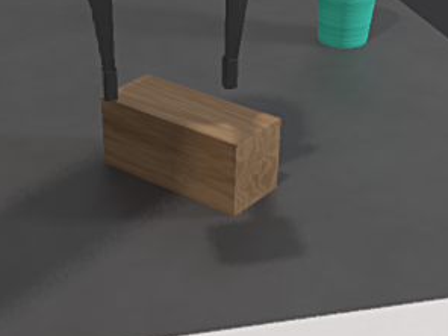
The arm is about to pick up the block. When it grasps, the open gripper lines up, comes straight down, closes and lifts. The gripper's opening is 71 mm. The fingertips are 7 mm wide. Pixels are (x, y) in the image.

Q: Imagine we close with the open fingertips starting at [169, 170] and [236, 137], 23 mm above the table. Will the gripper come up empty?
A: No.
